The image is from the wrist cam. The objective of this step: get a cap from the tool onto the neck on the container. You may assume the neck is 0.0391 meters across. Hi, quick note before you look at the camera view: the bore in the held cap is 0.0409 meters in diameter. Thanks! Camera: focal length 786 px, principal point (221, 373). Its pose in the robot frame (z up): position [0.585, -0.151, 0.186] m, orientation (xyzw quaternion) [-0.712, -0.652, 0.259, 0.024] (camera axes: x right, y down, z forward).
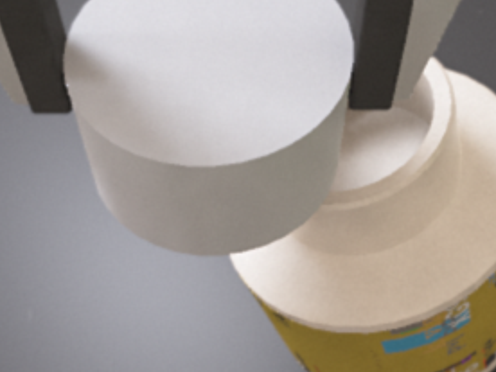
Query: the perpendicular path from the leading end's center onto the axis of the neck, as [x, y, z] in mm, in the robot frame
[-8.6, 22.6, 0.0]
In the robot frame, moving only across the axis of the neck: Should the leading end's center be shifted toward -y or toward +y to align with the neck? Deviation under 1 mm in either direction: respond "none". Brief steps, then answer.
Move to the right ≈ 24.1 mm, along [-0.26, 0.96, 0.00]
Move further from the camera ≈ 2.3 mm, along [-0.96, -0.26, 0.00]
y: 24.1 × 0.96 + 2.3 × -0.26 = 22.5 mm
So: +y
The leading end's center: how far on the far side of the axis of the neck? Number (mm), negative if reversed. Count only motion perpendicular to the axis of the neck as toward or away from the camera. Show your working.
Leading end at (214, 152), neck at (346, 118)
Gap along the axis ≈ 9.5 mm
Pushed straight on, it lands at (232, 183)
Its miss has a component of 9.6 px nearer to the camera
Scale that way ≈ 4.11 px/mm
Offset = 9.6 / 4.11 = 2.3 mm
So: -2.3
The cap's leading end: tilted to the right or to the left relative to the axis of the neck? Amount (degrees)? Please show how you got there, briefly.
Leading end at (214, 152)
20 mm back along its center line: (208, 67)
If it were straight, that would be at (171, 74)
The difference has a component of 37.2 px to the right
At about 6.4 px/mm, that's 37.2 / 6.4 = 5.8 mm
Its top leans asin(5.8 / 20) = 17° that way, so its leading end points to the left
So: 17° left
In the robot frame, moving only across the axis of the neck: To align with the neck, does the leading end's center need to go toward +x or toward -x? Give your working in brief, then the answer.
Move to the right ≈ 24.1 mm, along [-0.26, 0.96, 0.00]
Move further from the camera ≈ 2.3 mm, along [-0.96, -0.26, 0.00]
x: 24.1 × -0.26 + 2.3 × -0.96 = -8.5 mm
So: -x
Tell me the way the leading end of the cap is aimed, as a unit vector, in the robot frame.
[0.01, -0.30, -0.95]
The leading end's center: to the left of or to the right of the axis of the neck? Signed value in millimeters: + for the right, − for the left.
-24.1
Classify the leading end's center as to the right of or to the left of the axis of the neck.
Left
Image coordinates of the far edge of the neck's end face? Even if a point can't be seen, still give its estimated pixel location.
(314, 52)
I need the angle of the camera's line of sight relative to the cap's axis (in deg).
40
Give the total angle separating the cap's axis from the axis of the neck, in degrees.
17
